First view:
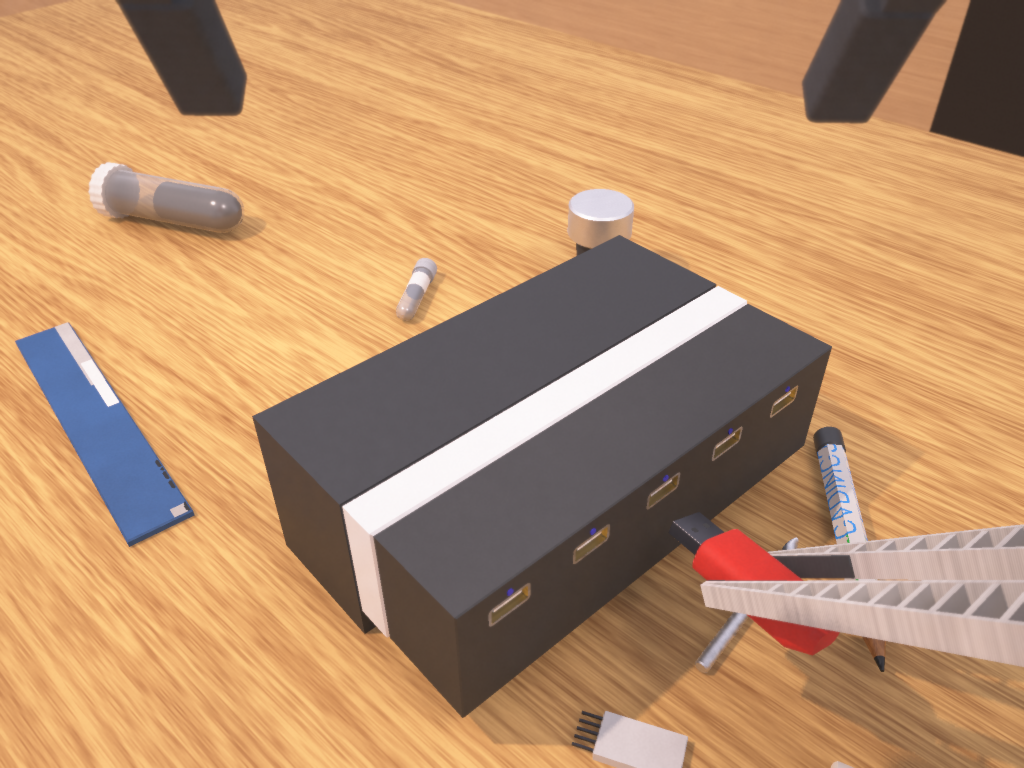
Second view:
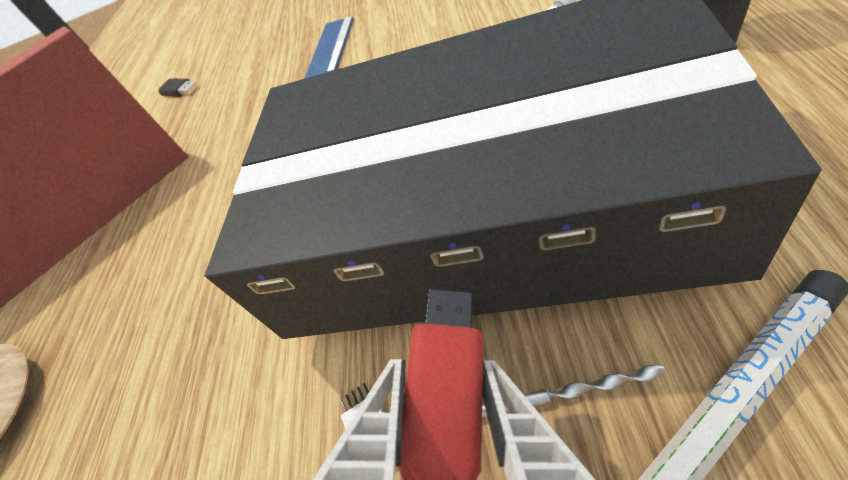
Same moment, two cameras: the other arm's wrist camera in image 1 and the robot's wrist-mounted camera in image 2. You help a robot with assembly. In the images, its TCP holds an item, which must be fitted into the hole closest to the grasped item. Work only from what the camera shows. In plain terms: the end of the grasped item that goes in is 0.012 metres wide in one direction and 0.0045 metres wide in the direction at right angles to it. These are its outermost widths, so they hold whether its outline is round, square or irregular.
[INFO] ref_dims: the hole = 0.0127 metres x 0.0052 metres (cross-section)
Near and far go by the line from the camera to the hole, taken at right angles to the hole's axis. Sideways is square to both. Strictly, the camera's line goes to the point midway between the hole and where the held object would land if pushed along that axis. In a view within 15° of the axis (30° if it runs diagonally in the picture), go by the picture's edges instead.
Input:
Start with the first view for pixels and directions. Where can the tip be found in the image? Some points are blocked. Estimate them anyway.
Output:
x=683, y=521

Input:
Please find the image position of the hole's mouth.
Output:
x=663, y=490

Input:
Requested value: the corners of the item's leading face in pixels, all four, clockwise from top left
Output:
x=672, y=520, x=699, y=511, x=694, y=523, x=667, y=533

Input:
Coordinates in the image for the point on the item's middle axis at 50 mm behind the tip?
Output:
x=826, y=639

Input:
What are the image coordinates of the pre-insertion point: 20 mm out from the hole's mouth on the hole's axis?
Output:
x=717, y=529

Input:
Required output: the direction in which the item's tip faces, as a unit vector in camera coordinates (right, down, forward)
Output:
[-0.60, -0.50, 0.62]

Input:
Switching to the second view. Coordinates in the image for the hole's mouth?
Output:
x=457, y=256

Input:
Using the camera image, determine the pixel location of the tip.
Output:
x=449, y=294

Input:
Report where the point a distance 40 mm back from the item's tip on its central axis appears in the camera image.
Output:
x=439, y=447

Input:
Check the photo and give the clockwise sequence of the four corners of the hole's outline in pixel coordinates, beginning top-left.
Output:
x=433, y=254, x=477, y=247, x=480, y=258, x=437, y=264

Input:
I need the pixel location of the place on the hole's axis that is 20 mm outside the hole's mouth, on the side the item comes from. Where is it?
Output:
x=459, y=319

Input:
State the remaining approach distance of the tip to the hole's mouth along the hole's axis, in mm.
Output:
10.6 mm

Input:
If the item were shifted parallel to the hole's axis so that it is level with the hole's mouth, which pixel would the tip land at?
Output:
x=449, y=263

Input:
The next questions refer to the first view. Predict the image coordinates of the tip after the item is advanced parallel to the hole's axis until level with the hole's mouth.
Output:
x=655, y=501

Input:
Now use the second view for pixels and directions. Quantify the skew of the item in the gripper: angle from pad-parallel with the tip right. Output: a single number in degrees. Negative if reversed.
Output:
5

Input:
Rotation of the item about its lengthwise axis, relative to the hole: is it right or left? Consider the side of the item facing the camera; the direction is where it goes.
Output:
Right

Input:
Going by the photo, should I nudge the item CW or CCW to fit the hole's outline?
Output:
Nudge it 18° CCW.

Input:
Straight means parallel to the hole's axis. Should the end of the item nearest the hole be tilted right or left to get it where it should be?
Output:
left

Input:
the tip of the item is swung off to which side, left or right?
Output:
right

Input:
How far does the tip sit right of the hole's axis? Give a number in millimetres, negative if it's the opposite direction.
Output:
-2.3

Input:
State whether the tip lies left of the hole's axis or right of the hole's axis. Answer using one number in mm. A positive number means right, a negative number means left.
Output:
-2.3

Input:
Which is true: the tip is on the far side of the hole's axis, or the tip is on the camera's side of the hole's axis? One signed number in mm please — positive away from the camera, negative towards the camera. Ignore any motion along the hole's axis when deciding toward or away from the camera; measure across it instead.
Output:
3.3

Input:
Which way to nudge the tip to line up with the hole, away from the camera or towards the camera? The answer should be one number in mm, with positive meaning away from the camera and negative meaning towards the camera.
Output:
-3.3

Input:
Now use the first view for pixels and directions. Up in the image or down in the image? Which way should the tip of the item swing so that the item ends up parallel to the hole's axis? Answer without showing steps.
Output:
Down

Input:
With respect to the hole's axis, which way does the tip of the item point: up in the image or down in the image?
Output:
Up
